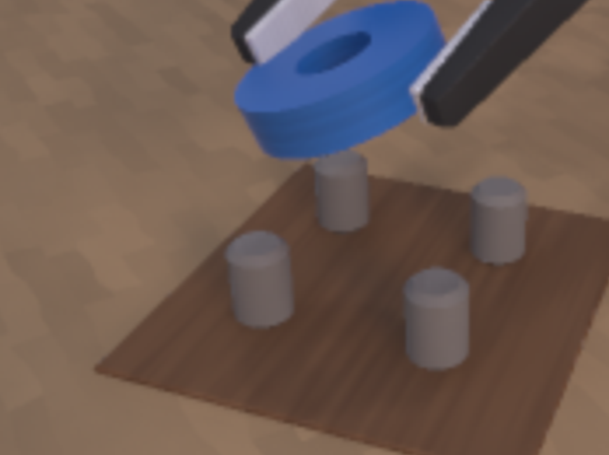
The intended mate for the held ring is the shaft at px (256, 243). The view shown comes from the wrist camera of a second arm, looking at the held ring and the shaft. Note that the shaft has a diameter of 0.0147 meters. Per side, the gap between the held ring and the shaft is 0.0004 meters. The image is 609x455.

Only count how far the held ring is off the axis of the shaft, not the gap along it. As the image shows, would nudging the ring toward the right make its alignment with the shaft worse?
Yes
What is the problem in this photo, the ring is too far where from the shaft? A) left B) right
B
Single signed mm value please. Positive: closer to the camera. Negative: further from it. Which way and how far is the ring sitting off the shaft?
30.3
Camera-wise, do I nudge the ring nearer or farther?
farther
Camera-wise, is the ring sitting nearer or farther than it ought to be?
nearer
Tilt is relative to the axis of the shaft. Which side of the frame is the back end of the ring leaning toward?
Left
